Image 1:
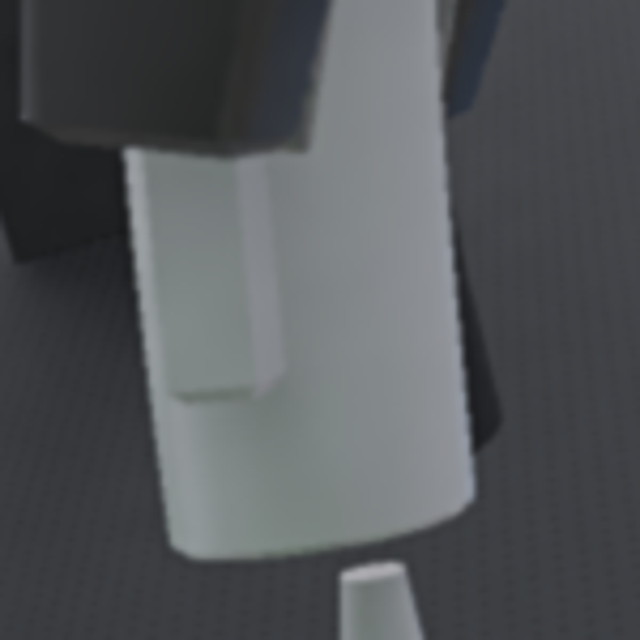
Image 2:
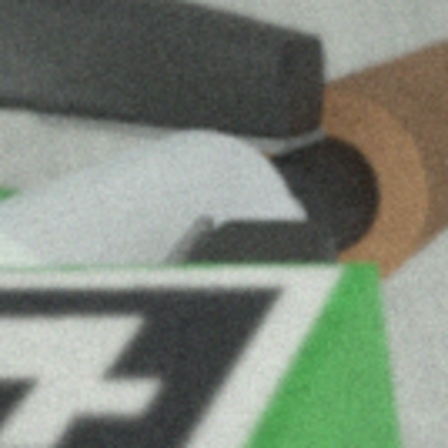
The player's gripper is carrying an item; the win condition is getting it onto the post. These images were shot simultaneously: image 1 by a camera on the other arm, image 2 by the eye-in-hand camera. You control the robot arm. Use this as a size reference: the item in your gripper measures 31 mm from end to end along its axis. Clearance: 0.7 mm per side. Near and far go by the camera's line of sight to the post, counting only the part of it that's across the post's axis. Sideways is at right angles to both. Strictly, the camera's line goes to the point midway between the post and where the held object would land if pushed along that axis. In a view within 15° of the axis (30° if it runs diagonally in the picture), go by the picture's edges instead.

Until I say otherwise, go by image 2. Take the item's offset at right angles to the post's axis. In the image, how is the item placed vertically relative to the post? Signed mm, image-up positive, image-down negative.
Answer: +1.7 mm
